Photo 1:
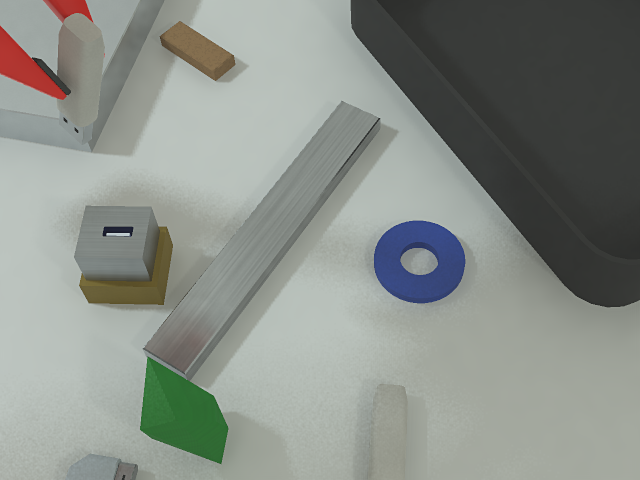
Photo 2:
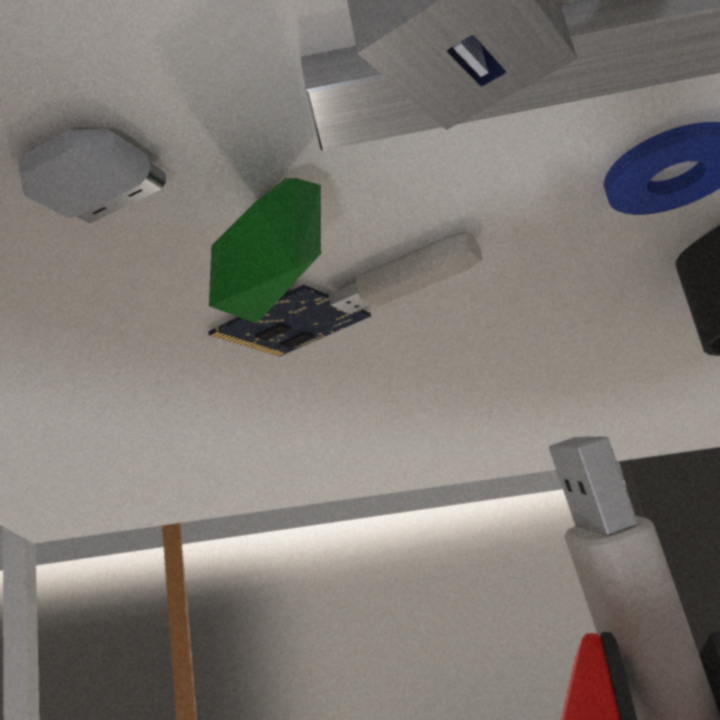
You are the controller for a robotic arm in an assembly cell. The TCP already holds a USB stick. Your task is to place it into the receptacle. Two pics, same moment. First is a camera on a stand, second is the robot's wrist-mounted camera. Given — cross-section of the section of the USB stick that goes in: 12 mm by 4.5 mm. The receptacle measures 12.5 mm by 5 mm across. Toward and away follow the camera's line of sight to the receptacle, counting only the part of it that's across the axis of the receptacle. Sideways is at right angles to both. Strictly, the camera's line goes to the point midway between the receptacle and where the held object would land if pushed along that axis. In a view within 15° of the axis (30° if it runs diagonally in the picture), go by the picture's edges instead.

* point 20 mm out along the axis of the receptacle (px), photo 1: (106, 204)
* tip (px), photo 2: (576, 441)
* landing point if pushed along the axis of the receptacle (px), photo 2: (476, 62)
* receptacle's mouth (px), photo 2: (477, 61)
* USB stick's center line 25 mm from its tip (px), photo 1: (78, 86)
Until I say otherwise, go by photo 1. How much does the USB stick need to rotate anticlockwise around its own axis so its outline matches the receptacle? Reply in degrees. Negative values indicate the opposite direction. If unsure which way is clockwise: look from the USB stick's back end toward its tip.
+36.8
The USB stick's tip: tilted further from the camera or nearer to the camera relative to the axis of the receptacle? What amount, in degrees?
further, 10.3°
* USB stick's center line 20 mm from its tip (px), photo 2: (625, 583)
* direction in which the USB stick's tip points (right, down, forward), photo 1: [-0.28, 0.48, 0.83]
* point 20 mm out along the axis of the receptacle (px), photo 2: (504, 164)
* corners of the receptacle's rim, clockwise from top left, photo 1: (104, 226), (133, 226), (131, 236), (102, 236)
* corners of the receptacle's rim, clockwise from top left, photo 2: (445, 50), (472, 33), (507, 72), (481, 87)
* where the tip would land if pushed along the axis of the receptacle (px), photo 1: (118, 231)
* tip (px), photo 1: (75, 131)
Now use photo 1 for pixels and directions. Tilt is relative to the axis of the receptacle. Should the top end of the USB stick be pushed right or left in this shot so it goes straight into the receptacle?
Left.
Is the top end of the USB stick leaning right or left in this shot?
Right.
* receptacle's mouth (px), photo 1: (117, 231)
